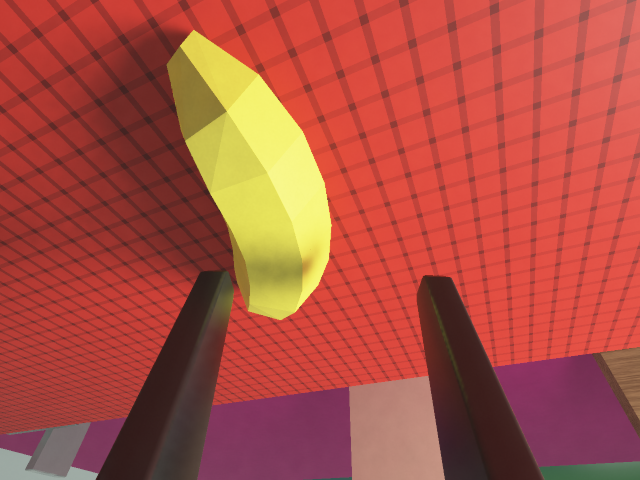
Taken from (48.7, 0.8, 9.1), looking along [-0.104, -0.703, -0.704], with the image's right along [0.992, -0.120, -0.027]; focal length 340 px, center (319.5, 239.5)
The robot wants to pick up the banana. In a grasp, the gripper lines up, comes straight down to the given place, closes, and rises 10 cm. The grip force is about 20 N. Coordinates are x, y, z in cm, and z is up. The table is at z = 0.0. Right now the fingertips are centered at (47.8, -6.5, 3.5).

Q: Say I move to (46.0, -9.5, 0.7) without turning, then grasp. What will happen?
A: It's held firmly, and lifts cleanly.

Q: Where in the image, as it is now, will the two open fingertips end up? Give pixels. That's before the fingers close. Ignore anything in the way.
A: (224, 275) and (353, 277)

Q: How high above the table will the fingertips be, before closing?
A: 0.7 cm

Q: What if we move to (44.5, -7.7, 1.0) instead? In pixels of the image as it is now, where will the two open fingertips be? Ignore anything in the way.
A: (165, 251) and (308, 254)

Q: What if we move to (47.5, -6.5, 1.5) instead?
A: (235, 232) and (398, 235)

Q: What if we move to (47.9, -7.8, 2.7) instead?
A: (251, 288) and (413, 291)

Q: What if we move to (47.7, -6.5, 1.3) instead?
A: (243, 226) and (403, 229)

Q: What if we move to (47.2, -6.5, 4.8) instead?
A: (198, 324) and (405, 329)
